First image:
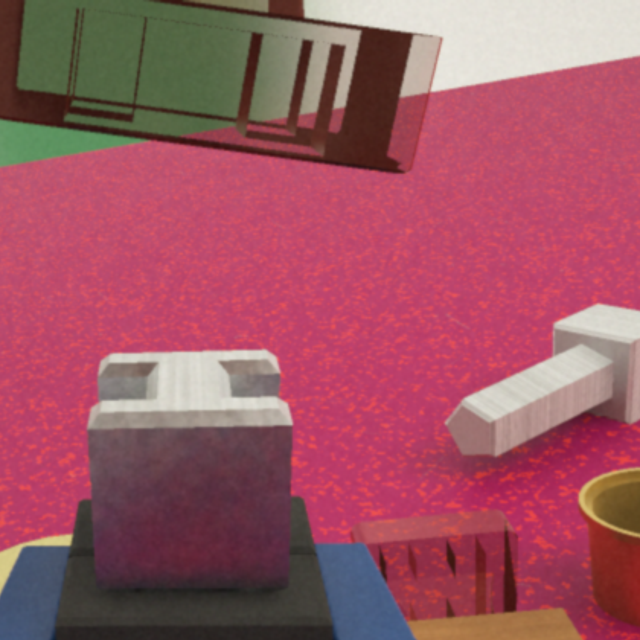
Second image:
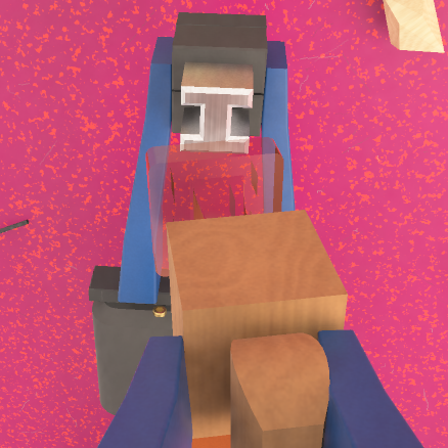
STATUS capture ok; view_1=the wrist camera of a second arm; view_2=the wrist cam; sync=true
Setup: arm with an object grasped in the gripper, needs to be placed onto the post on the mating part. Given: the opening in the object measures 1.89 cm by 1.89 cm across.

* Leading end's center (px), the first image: (186, 125)
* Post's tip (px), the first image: (188, 379)
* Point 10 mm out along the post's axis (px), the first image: (186, 277)
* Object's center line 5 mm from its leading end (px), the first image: (196, 59)
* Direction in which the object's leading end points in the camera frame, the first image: [-0.13, 0.92, 0.38]
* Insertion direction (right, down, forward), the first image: [0.05, 0.91, 0.41]
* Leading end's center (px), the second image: (211, 199)
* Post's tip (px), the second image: (215, 123)
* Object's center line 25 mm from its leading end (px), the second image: (228, 256)
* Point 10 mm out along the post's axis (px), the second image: (214, 140)
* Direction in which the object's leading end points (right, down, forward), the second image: [-0.11, -0.58, 0.81]
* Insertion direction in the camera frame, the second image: [0.07, -0.61, 0.79]
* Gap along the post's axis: 24.6 mm
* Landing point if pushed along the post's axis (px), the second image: (214, 150)
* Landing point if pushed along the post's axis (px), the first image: (190, 410)

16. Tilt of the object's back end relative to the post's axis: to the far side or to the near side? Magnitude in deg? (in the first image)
2° to the far side

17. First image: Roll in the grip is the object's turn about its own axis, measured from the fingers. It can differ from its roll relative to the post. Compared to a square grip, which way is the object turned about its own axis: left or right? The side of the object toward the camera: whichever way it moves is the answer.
Left

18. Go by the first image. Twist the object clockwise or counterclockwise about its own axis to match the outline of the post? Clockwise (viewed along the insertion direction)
Clockwise

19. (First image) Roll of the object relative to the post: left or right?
Right

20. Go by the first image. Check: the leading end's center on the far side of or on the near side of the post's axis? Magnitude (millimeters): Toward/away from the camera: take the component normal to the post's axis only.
8.0 mm to the near side

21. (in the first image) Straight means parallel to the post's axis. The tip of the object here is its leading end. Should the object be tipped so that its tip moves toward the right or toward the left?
Its tip should move toward the right.
